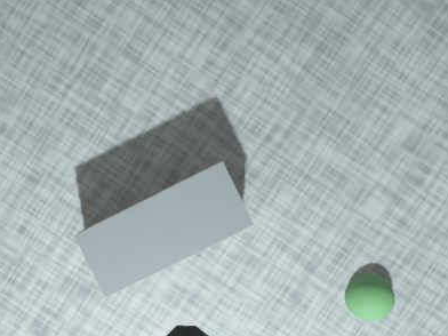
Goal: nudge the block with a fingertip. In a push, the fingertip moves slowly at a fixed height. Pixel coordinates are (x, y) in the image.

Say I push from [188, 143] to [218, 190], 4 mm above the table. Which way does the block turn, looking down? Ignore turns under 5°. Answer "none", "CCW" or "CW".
CW
